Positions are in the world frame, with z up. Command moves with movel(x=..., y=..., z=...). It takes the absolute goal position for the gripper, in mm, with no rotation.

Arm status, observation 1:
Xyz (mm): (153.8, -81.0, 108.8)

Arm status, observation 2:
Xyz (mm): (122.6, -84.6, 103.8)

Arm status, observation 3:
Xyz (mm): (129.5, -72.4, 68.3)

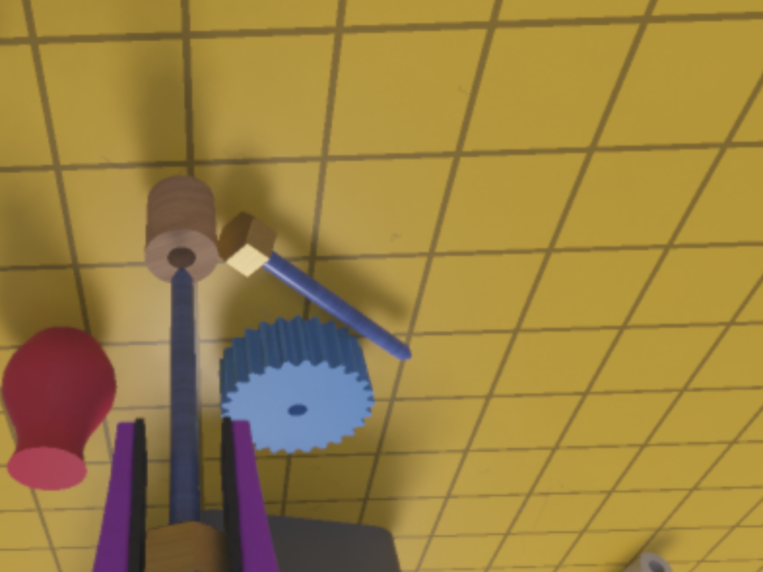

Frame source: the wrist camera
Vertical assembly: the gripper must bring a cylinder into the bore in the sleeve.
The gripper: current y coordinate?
-72.4 mm
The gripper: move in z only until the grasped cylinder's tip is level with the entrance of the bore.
movel(x=129.5, y=-72.4, z=64.5)
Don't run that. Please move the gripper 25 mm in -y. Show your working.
Now at (129.5, -72.4, 68.3)
Move by (0.0, -25.0, 0.0)
x: 129.5 + 0.0 = 129.5
y: -72.4 - 25.0 = -97.4
z: 68.3 + 0.0 = 68.3
Answer: movel(x=129.5, y=-97.4, z=68.3)
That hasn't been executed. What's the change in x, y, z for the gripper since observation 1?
(-24.3, 8.6, -40.5)
